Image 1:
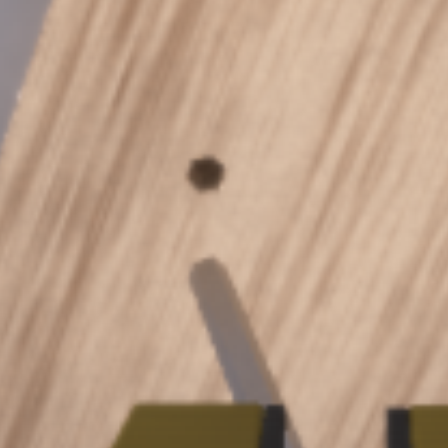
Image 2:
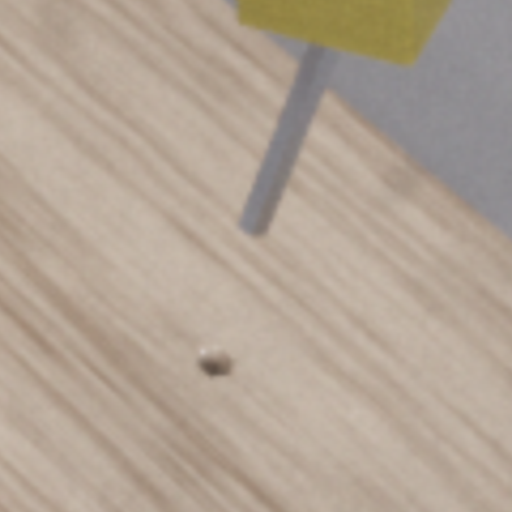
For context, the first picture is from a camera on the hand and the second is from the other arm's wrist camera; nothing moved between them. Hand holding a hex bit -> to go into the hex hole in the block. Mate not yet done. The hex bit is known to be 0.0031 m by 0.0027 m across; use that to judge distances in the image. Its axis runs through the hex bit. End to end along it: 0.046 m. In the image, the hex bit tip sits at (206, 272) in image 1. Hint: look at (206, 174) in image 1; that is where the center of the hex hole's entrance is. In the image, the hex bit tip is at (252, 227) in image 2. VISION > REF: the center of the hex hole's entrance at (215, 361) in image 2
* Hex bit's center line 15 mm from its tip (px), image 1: (249, 379)
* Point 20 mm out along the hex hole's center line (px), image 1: (205, 283)
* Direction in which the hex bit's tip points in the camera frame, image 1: [-0.28, -0.37, 0.89]
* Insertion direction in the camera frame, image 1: [-0.08, -0.34, 0.94]
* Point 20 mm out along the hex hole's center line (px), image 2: (257, 217)
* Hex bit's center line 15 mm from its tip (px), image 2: (307, 89)
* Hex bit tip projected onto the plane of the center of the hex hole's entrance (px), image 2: (214, 360)
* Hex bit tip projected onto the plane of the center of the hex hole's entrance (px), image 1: (207, 173)
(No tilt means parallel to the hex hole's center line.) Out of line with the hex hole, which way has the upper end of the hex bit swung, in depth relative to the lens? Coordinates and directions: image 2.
Away from the lens
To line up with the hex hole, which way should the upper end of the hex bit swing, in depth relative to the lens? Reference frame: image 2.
Toward the lens
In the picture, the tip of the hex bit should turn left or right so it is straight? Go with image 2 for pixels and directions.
right
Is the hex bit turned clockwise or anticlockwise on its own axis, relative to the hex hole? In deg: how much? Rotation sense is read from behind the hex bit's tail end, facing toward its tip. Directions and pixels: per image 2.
Can't tell exactly from this view: somewhere between 9.0° clockwise and 22.0° anticlockwise. I'd look again from closer, or from another side.
